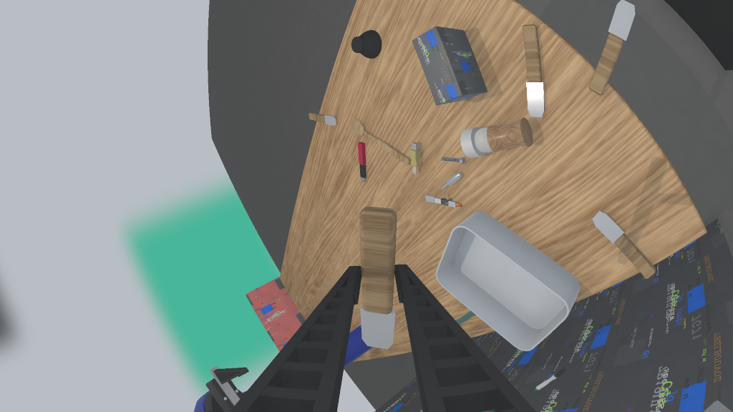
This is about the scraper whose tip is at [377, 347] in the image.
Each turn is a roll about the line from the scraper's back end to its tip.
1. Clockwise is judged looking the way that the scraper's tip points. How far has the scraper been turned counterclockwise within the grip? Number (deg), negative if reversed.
-12
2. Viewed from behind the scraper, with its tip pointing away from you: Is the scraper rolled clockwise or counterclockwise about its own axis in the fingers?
Clockwise
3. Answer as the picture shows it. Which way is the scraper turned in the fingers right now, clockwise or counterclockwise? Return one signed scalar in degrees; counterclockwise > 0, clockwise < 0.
-12
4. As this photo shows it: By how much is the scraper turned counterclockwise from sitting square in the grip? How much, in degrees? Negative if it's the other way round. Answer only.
-12
